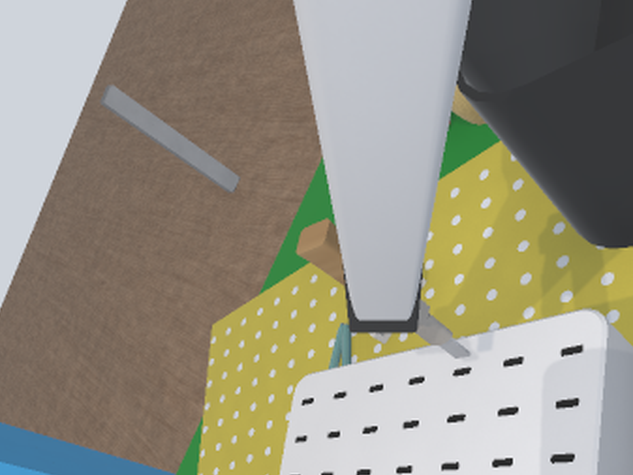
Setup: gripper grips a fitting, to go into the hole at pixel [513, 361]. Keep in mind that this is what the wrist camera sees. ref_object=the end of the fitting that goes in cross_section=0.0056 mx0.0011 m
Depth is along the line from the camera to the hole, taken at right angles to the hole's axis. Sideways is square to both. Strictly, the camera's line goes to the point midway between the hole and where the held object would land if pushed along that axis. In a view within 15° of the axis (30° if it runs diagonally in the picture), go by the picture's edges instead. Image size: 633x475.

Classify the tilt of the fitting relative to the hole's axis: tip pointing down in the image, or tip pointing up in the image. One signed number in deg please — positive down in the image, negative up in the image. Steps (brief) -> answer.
Tip at [463, 355]
50 mm back along its center line: [349, 265]
If it were straight, that would be at [346, 274]
The difference has a component of 9.0 px up in the image
At about 4.25 px/mm, that's 9.0 / 4.25 = 2.1 mm
Its tail end leans asin(2.1 / 50) = 2° that way, so its tip points down in the image
Answer: 2

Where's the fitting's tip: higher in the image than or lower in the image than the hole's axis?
lower

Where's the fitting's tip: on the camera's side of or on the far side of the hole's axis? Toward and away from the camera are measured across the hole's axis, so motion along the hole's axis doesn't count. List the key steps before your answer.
Tip at [463, 355], hole at [513, 361]
Gap along the axis ≈ 10.4 mm
Pushed straight in, it lands at [482, 369]
Its miss has a component of 20.7 px away from the camera
Scale that way ≈ 2.49 px/mm
Offset = 20.7 / 2.49 = 8.3 mm
Answer: far side
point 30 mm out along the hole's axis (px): [455, 318]
